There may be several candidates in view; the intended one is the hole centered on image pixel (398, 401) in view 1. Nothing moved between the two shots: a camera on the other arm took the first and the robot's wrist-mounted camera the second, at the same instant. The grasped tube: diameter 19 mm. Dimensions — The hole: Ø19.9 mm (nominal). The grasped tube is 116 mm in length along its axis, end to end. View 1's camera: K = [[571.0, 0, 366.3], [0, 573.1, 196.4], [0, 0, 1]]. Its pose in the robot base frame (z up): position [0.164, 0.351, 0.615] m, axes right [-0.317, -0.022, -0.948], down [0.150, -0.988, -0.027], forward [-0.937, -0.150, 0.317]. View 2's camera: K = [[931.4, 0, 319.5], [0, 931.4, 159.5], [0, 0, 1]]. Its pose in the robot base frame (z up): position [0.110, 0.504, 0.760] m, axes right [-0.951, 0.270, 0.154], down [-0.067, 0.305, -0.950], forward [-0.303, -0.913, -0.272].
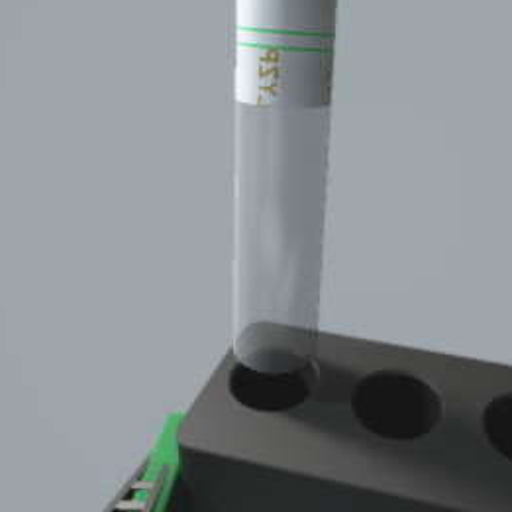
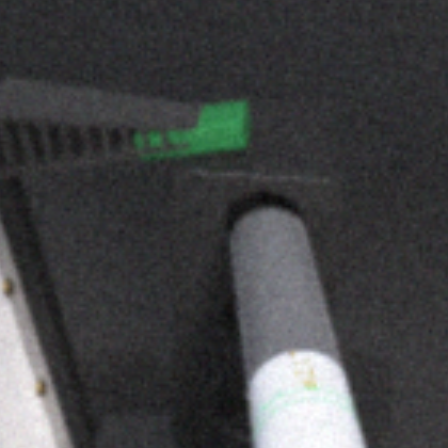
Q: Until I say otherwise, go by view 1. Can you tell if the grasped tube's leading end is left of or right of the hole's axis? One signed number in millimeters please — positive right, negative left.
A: -28.4
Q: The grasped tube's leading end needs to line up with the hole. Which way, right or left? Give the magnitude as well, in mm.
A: 28.4 mm right
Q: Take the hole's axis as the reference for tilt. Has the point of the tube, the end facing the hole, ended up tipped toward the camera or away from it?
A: Toward the camera
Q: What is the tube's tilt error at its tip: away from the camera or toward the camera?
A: The tip is off by 8° toward the camera.
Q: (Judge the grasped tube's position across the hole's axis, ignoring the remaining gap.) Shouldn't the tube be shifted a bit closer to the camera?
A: Yes
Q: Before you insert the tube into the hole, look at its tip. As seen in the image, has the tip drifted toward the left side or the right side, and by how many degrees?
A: The left side, 2 degrees
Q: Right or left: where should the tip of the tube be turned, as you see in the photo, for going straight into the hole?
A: right
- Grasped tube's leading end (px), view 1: (275, 351)
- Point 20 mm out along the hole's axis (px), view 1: (404, 330)
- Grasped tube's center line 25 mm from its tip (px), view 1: (279, 251)
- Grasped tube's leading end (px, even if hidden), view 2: (268, 240)
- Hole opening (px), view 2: (258, 324)
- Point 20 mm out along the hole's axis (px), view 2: (254, 371)
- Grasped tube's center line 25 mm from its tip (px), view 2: (279, 296)
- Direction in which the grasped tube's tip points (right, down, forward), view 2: [-0.15, -0.43, 0.89]
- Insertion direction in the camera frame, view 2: [0.00, -0.42, 0.91]
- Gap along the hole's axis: 6.5 mm
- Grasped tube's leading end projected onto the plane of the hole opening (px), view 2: (269, 227)
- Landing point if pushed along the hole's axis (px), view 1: (276, 373)
